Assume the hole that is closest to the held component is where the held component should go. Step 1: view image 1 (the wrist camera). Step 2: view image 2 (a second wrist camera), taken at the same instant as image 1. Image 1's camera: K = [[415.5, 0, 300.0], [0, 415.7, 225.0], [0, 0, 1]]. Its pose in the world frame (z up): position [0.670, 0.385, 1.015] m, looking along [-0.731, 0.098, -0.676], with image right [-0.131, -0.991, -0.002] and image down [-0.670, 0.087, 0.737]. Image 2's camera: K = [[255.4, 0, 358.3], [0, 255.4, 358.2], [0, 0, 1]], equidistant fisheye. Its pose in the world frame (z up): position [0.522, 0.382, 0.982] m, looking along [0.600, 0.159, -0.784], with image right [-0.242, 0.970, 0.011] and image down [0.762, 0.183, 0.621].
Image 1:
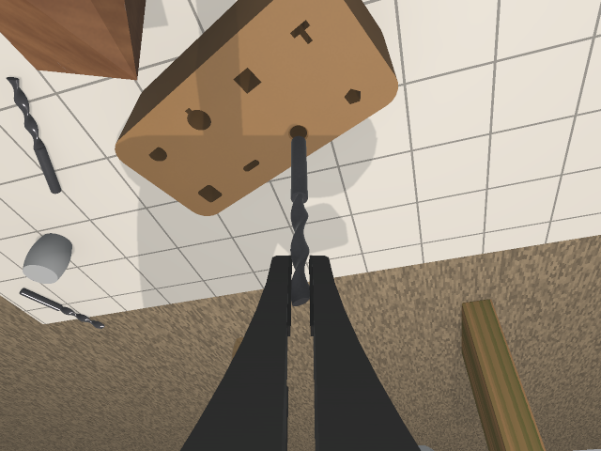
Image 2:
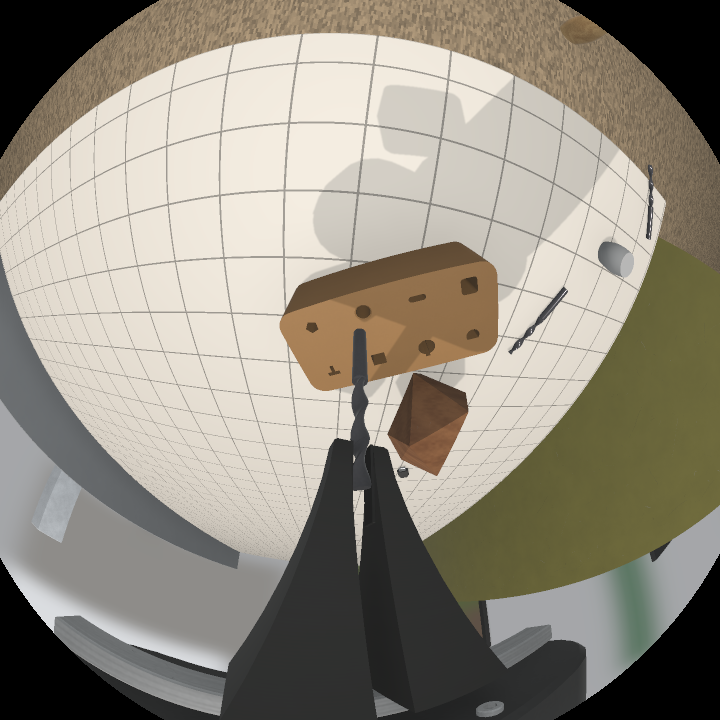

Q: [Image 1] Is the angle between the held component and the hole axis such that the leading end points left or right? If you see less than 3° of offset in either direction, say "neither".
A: neither

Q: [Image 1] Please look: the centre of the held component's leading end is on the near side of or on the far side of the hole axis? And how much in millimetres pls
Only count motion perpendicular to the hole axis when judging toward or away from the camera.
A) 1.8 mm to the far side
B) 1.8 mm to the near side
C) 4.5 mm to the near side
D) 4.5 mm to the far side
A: C

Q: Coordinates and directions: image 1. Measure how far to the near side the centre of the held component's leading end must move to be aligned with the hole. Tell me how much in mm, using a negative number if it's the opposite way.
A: -4.5
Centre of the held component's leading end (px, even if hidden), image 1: x=298, y=141
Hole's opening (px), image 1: x=298, y=133
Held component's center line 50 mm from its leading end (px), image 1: x=299, y=245
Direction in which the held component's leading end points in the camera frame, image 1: [-0.01, -0.74, 0.68]
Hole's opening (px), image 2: x=363, y=312
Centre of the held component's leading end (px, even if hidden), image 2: x=359, y=333
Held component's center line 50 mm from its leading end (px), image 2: x=360, y=428
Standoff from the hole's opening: 11.1 mm
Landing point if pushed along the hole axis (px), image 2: x=359, y=320
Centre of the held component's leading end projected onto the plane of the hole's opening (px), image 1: x=298, y=124

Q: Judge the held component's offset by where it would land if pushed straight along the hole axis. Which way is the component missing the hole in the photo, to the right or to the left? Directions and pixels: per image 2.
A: It's missing it to the left.

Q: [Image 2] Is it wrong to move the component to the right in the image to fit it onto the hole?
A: No
